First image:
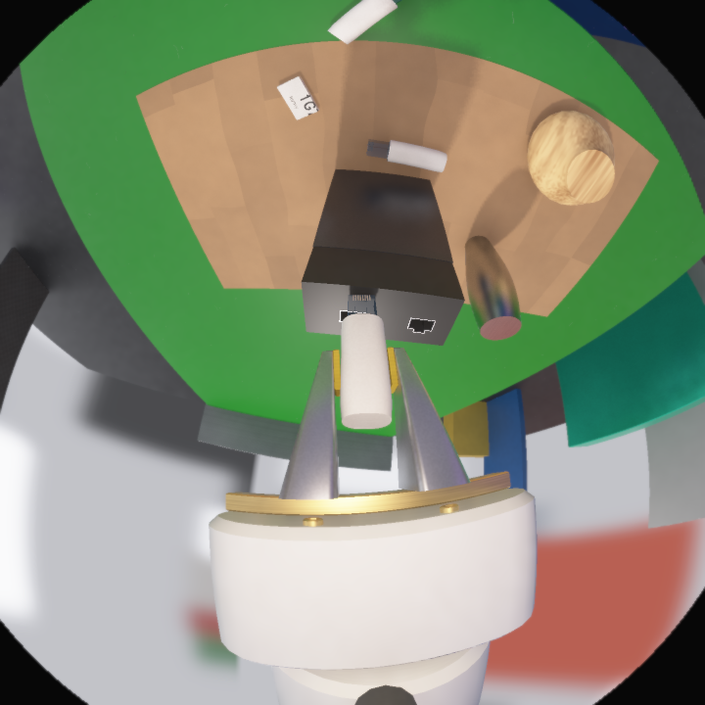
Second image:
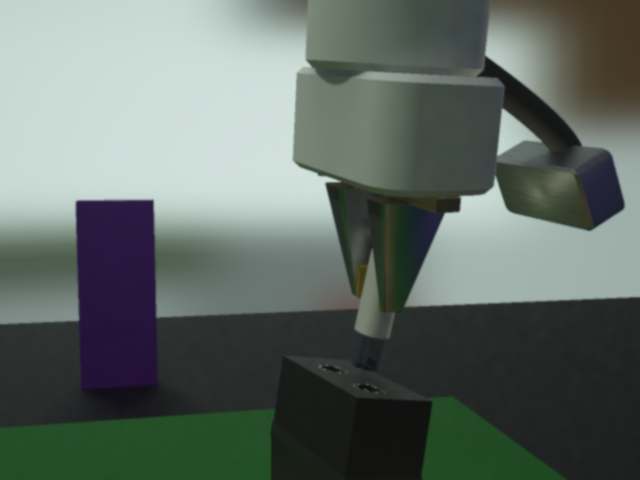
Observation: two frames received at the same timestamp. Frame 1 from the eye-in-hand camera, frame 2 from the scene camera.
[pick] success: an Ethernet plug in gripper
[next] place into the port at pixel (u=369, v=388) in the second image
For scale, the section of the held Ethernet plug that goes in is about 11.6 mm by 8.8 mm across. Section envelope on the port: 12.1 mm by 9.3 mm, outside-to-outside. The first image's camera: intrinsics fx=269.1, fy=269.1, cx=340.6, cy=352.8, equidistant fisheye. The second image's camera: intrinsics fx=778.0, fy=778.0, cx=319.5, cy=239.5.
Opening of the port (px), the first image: [421, 324]
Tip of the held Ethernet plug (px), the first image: [361, 300]
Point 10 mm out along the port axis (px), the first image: [423, 340]
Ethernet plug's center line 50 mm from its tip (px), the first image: [366, 404]
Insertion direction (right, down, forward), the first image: [0.10, -0.80, 0.59]
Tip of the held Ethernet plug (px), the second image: [364, 367]
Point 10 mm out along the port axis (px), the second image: [373, 363]
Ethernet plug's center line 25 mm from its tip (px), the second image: [376, 312]
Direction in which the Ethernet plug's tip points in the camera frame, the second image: [-0.20, 0.98, 0.09]
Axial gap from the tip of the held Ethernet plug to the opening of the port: 2.3 mm
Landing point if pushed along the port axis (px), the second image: [363, 372]
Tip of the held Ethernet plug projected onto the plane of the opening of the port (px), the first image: [361, 296]
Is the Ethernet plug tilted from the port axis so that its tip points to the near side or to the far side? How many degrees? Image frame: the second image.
Far side, 4 degrees
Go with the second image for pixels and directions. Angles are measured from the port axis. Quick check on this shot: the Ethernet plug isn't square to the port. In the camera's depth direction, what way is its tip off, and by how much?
Away from the camera, 4°
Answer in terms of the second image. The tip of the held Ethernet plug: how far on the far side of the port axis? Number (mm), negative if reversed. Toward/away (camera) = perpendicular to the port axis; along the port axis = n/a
33.6
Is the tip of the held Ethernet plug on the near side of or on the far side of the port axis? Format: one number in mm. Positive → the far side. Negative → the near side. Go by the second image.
33.6
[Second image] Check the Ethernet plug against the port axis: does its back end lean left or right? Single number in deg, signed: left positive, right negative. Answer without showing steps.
-4
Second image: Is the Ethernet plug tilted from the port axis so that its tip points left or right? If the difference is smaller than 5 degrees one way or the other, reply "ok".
ok
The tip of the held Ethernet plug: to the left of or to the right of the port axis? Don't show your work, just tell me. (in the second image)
Left
